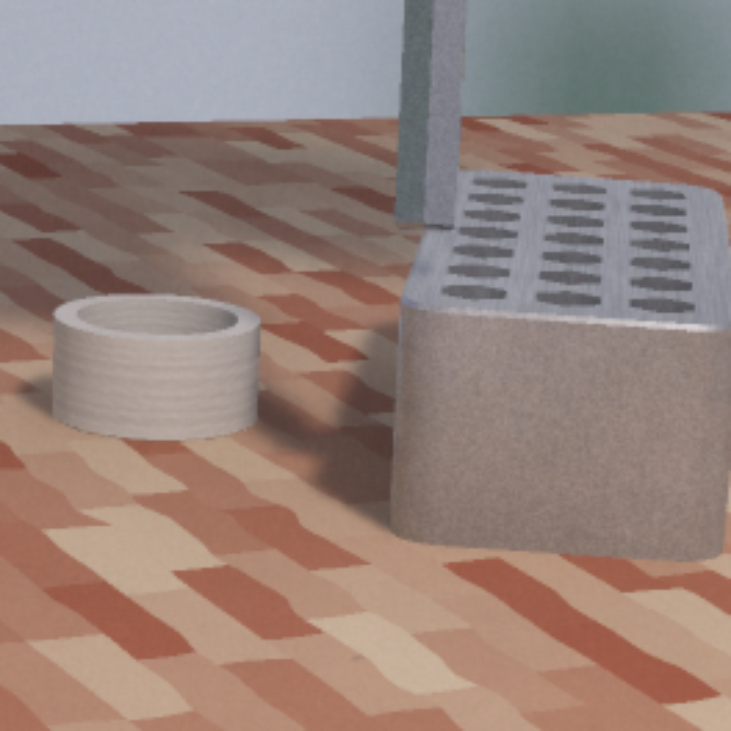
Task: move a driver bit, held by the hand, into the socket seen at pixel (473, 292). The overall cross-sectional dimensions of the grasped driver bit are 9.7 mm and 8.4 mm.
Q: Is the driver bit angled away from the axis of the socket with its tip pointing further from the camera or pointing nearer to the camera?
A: Nearer

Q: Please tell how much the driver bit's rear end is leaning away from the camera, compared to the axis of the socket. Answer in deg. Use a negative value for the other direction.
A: 14

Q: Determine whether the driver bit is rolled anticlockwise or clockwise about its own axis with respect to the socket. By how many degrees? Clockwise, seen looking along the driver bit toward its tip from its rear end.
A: 0°

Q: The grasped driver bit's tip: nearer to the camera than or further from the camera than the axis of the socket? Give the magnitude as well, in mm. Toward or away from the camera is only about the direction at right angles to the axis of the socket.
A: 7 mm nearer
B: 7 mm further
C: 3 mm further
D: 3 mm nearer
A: B

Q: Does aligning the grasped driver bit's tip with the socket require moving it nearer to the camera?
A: Yes

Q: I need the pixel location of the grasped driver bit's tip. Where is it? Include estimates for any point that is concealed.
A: x=425, y=229

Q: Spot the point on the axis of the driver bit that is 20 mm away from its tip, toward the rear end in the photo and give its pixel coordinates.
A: x=431, y=86

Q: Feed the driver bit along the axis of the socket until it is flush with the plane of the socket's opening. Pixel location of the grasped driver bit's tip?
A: x=422, y=279
